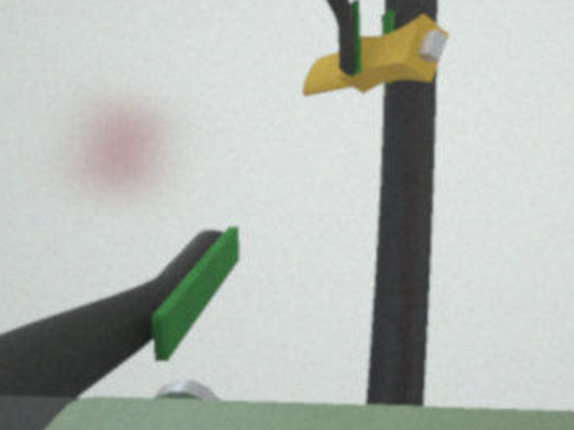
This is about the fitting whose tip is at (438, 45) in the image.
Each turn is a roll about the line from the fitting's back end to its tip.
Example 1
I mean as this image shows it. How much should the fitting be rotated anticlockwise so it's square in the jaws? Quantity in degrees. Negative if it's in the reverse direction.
19
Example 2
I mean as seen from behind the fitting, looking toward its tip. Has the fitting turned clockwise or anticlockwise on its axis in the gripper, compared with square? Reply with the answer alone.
Anticlockwise
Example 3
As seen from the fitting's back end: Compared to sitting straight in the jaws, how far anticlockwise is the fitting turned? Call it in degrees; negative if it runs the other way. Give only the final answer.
19
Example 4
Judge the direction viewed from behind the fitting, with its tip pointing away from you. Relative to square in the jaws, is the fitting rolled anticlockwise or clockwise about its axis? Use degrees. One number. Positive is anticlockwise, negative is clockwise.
19
